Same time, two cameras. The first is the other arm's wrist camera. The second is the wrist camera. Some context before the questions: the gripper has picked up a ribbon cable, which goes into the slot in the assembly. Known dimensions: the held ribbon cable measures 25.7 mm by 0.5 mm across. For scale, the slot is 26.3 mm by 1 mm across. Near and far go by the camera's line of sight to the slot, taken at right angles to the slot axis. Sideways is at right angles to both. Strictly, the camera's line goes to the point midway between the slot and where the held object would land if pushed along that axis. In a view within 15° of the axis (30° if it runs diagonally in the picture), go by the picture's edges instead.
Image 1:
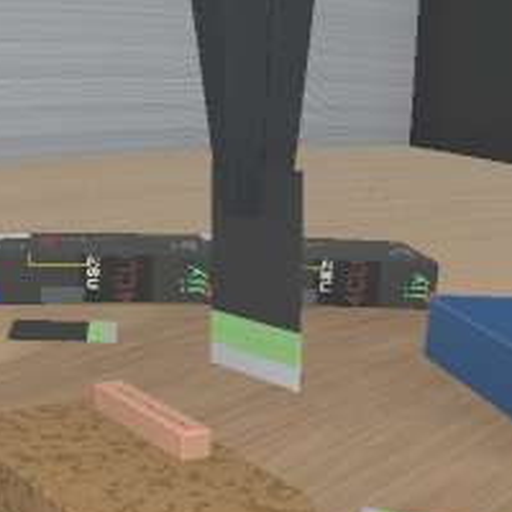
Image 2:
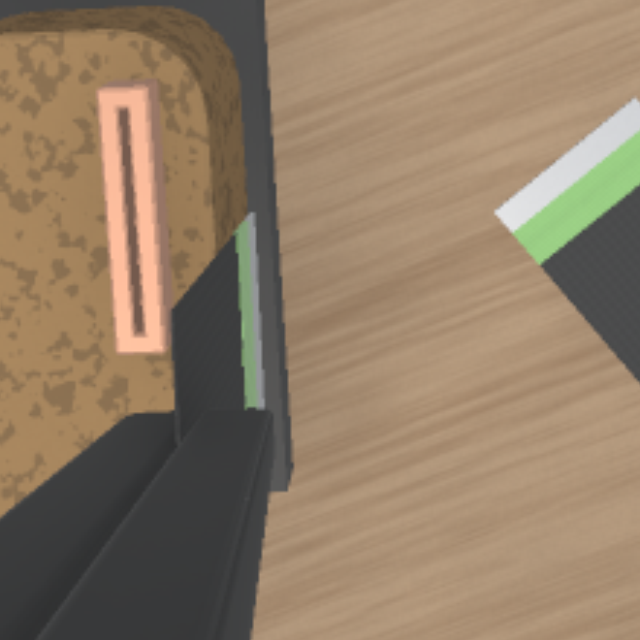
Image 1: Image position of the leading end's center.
[253, 375]
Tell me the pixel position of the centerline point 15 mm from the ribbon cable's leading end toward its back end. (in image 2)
[232, 376]
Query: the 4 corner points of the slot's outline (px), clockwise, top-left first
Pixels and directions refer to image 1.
[111, 384], [116, 383], [192, 426], [187, 427]
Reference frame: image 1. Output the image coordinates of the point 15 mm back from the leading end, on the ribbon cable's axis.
[254, 293]
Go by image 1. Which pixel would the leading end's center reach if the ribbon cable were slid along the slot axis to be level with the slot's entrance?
[250, 410]
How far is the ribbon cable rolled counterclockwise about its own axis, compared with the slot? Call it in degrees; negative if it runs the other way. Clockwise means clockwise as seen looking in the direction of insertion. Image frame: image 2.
0.0
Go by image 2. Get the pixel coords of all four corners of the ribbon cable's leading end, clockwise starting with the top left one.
[250, 218], [254, 218], [266, 440], [262, 440]
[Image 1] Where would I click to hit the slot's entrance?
[150, 404]
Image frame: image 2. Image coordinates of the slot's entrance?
[130, 222]
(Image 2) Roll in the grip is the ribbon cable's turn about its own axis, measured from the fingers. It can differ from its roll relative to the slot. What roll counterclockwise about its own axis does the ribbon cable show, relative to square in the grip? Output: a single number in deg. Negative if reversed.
0.0
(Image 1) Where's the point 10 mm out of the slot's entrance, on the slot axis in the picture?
[152, 351]
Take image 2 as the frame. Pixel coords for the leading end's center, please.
[258, 329]
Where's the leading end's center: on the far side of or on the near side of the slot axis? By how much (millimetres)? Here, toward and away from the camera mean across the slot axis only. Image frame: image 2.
0.3 mm to the far side
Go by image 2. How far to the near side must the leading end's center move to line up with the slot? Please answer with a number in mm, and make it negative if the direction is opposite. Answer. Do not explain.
+0.3
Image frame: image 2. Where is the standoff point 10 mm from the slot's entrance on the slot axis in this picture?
[107, 250]
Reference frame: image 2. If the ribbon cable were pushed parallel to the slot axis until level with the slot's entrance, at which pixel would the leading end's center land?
[267, 308]
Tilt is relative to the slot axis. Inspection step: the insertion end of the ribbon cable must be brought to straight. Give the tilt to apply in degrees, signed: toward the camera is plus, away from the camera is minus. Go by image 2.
3.1°
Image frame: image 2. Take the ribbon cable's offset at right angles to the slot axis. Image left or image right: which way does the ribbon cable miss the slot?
Image right
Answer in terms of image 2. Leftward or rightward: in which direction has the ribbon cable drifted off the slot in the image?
Rightward
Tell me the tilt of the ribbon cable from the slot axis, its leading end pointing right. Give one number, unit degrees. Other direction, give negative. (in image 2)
+2.8
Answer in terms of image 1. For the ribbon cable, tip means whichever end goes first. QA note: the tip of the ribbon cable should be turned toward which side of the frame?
Left
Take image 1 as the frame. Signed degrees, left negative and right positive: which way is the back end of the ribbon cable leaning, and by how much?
-2.9°
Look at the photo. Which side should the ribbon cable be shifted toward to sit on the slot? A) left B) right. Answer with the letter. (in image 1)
A
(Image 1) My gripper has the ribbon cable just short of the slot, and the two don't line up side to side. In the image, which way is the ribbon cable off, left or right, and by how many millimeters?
Right, 18.3 mm
